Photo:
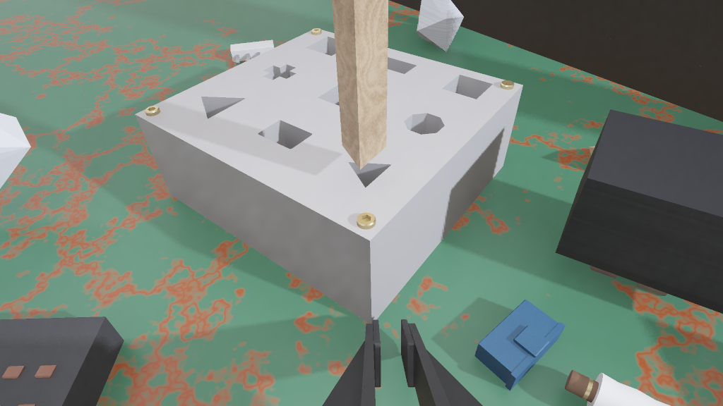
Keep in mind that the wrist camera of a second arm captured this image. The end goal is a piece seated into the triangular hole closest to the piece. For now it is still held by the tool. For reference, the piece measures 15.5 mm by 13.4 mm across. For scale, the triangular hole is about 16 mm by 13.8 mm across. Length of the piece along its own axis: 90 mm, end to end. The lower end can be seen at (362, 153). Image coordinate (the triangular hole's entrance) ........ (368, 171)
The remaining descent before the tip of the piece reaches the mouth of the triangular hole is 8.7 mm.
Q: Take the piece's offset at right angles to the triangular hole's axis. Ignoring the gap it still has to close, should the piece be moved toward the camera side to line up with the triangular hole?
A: No

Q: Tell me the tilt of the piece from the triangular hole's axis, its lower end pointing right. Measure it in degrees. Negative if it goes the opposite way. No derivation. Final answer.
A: 0.0

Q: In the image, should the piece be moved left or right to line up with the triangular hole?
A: Right

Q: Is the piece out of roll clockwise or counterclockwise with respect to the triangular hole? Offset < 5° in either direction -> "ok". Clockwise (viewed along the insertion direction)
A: ok

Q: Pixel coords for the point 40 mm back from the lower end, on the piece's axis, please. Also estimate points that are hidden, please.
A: (359, 36)

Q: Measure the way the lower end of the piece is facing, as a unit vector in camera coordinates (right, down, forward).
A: [0.03, 0.73, 0.68]

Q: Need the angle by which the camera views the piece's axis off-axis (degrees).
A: 53.9°

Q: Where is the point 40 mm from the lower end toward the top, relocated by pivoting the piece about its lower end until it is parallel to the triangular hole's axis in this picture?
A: (359, 36)

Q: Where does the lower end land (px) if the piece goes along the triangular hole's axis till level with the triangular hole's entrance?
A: (363, 173)
